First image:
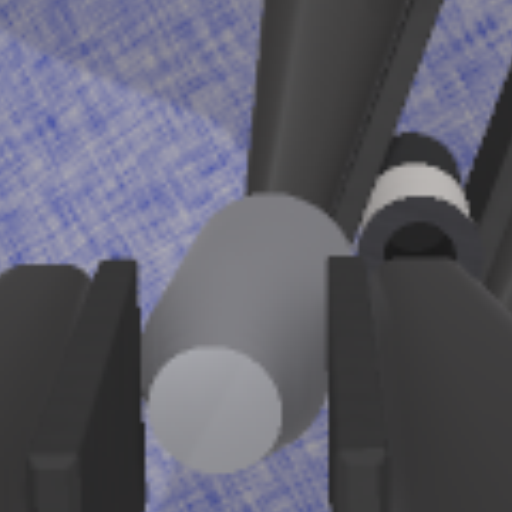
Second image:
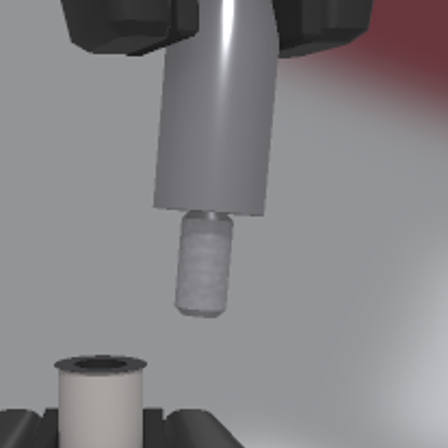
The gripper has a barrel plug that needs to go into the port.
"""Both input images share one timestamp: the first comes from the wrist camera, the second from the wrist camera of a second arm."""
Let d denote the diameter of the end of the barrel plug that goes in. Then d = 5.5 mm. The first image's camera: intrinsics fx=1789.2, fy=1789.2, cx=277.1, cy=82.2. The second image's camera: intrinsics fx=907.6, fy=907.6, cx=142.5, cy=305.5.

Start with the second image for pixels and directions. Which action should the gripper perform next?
Tilt the barrel plug's rear end 4.5° left and 2.2° toward the camera, pivoting on its leading end. Shift the barrel plug 11 mm left. Then push it straight in.
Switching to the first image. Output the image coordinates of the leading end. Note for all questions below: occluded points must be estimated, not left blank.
[291, 229]
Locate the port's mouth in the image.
[419, 257]
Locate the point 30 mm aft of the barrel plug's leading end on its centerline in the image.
[230, 373]
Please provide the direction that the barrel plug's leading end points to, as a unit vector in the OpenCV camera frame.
[0.13, -0.20, 0.97]
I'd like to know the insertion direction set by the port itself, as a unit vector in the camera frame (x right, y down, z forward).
[0.04, -0.20, 0.98]
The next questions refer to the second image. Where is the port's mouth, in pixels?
[100, 364]
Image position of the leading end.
[199, 315]
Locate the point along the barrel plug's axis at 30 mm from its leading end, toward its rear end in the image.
[223, 28]
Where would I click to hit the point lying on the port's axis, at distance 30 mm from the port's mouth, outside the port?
[99, 78]
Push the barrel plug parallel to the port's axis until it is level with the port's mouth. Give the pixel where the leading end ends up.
[199, 364]
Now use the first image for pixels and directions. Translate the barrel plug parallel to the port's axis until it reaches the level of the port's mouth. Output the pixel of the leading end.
[293, 211]
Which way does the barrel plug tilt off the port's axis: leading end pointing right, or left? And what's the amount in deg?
Right, 4.9°
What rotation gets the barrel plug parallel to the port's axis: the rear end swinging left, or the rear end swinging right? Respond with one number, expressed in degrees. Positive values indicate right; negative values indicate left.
4.9
